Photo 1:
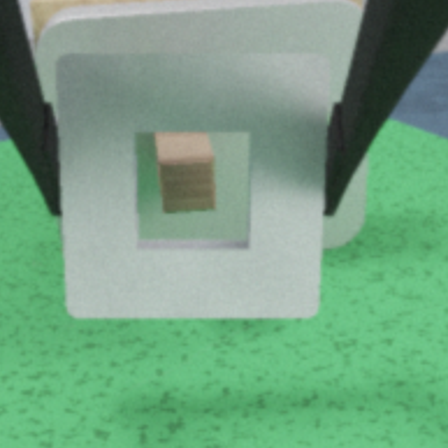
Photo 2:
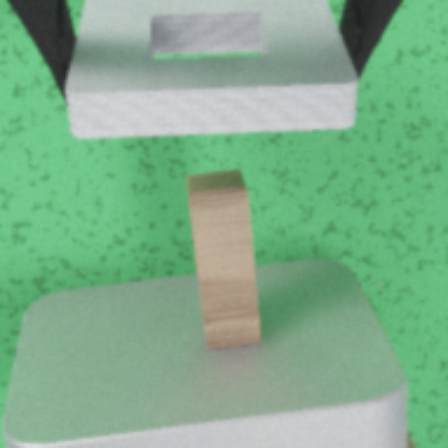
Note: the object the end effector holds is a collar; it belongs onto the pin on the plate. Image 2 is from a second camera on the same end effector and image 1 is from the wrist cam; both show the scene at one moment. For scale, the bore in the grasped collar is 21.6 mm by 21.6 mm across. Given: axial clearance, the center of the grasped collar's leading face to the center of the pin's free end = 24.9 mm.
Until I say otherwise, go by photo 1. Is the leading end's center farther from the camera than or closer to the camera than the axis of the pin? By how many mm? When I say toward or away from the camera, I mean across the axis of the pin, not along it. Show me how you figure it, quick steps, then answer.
Photo 1: leading end at (192, 185), pin at (188, 186)
Photo 2: leading end at (208, 75), pin at (215, 180)
Let g be the gap along the axis, d the offset away from photo 1's camera, and s the offset to the right in photo 1
s ≈ 0.9 mm
In photo 1 it looks 0.0 mm out along the axis: 0.31 g + 0.95 d - 0.01 s = 0.0
In photo 2 it looks 20.2 mm out along the axis: 0.93 g + 0.36 d - 0.08 s = 20.2
Solving: g = 24.9 mm, d = -8.1 mm
=> 8.1 mm closer
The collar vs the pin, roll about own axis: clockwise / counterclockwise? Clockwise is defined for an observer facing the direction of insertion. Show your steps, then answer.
Across its leading end, its midline runs from (67, 185) to (318, 185)
Matched to the pin, that would run from (67, 193) to (318, 178)
So it's rolled about 4° clockwise
=> clockwise
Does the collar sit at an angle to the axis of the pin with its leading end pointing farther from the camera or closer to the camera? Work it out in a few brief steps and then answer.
Leading end at (192, 185)
10 mm back along its center line: (192, 193)
If it were straight, that would be at (196, 202)
The difference has a component of 8.8 px closer to the camera
At about 5.23 px/mm, that's 8.8 / 5.23 = 1.7 mm
Its rear end leans asin(1.7 / 10) = 10° that way, so its leading end points farther from the camera
=> farther
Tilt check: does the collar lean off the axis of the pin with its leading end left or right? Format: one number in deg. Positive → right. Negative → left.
2
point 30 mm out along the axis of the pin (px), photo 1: (198, 234)
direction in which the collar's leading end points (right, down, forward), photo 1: [0.00, -0.33, 0.94]
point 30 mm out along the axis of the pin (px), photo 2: (200, 39)
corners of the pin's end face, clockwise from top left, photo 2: (188, 174), (237, 168), (243, 186), (192, 193)
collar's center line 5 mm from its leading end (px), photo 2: (208, 50)
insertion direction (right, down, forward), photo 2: [0.10, 0.90, 0.43]
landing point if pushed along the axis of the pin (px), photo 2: (221, 194)
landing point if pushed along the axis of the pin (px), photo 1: (184, 151)
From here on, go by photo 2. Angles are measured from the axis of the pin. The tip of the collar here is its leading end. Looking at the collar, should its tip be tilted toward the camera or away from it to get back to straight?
toward
